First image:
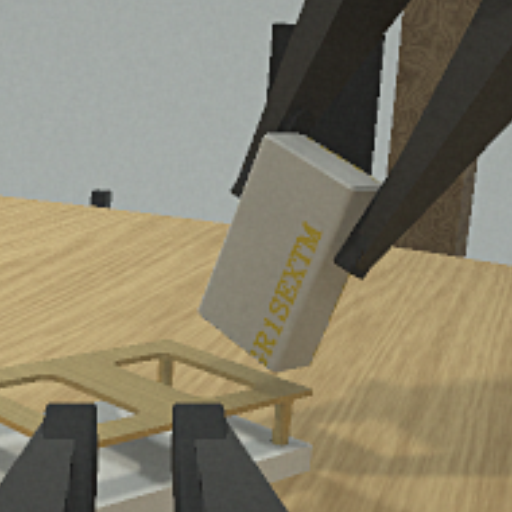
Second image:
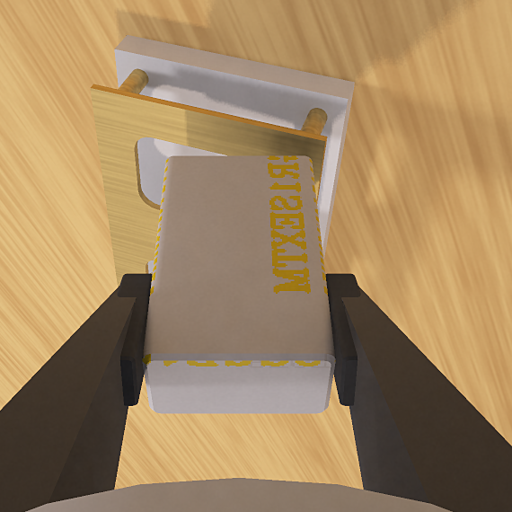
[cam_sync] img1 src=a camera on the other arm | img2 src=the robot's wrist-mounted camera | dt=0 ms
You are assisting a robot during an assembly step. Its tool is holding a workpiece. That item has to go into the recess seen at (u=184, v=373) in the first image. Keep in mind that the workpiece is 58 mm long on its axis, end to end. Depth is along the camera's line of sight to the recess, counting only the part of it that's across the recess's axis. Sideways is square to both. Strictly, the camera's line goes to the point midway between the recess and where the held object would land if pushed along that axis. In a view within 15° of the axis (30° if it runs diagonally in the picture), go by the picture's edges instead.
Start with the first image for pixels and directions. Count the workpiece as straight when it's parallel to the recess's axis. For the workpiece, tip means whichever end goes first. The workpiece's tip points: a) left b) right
a

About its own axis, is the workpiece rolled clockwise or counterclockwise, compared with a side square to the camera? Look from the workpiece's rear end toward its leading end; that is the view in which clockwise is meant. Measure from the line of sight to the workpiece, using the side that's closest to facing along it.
Clockwise

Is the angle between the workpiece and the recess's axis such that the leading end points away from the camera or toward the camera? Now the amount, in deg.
11.6 deg away

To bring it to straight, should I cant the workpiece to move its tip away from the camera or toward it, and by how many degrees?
Tip toward the camera, 11.6°

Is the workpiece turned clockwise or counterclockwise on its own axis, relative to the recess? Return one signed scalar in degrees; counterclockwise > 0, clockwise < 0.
2.1

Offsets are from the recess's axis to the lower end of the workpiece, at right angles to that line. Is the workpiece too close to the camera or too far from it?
Too far
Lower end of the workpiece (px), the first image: x=252, y=339
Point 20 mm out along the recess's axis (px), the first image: x=189, y=306
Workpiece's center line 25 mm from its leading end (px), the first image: x=283, y=264
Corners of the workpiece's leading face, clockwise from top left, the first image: x=197, y=314, x=233, y=308, x=308, y=365, x=273, y=373
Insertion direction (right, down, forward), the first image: [-0.07, 0.95, 0.31]
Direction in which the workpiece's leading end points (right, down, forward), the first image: [-0.30, 0.81, 0.50]
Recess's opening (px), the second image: x=206, y=188
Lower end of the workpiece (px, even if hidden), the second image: x=238, y=184
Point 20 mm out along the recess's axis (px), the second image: x=177, y=237
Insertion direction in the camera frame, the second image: [0.32, -0.69, 0.65]
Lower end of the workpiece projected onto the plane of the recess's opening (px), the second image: x=254, y=155
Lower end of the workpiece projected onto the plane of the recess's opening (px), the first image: x=248, y=378

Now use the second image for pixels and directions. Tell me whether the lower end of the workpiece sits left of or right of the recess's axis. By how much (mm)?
6.7 mm right

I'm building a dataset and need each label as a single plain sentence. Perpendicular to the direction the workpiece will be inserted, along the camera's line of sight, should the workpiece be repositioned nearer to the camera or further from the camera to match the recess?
It should be repositioned further from the camera.

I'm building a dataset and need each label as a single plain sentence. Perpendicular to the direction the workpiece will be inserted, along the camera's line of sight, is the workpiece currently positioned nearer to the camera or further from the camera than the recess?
It is positioned nearer to the camera.

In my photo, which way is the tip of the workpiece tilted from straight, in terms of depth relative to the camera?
Away from the camera

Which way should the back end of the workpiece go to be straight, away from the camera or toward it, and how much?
Away from the camera, 8.3 degrees.
